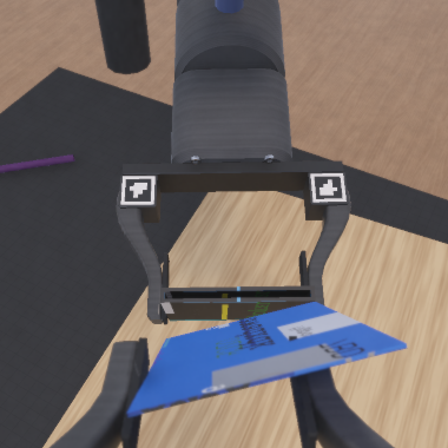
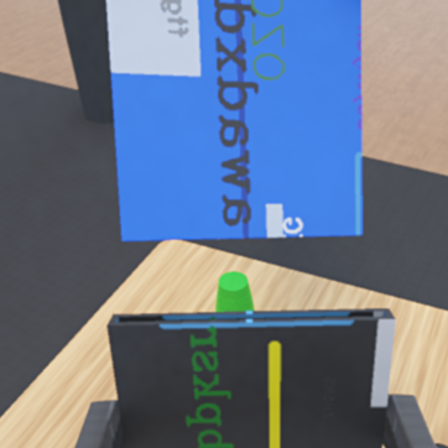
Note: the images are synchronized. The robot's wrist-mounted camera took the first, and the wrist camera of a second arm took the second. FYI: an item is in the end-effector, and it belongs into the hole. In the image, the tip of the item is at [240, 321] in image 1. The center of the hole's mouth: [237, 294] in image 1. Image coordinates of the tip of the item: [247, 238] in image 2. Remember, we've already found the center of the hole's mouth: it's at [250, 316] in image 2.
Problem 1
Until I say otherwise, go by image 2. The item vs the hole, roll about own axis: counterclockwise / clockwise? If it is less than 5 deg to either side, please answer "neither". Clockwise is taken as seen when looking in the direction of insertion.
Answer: Counterclockwise
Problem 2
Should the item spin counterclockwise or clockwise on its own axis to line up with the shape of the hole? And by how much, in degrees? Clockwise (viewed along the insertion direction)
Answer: Clockwise, 13 deg
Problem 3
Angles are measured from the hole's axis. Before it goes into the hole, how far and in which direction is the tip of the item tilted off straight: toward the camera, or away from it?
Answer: 18° toward the camera
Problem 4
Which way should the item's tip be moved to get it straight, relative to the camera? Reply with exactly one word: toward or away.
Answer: away
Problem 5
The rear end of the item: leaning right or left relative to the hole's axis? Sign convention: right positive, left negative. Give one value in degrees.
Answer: -1
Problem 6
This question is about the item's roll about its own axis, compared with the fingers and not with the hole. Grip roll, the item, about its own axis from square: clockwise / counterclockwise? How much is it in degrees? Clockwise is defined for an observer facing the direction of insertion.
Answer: Counterclockwise, 13 deg
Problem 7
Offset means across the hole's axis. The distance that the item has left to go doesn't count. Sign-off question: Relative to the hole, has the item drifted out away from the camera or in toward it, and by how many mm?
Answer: Out away from the camera, 13 mm
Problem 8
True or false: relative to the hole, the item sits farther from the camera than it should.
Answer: True
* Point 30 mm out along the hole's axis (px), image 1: [240, 272]
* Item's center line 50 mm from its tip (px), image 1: [251, 346]
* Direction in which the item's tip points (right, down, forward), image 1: [0.00, -0.06, 1.00]
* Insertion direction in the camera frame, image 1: [0.01, 0.25, 0.97]
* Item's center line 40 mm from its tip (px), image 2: [241, 45]
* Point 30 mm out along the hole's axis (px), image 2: [247, 168]
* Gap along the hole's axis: 13 mm
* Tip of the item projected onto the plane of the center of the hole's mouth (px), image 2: [249, 293]
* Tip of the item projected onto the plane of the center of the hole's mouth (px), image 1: [239, 327]
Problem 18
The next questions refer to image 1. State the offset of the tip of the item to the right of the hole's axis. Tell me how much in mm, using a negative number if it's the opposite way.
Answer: 0
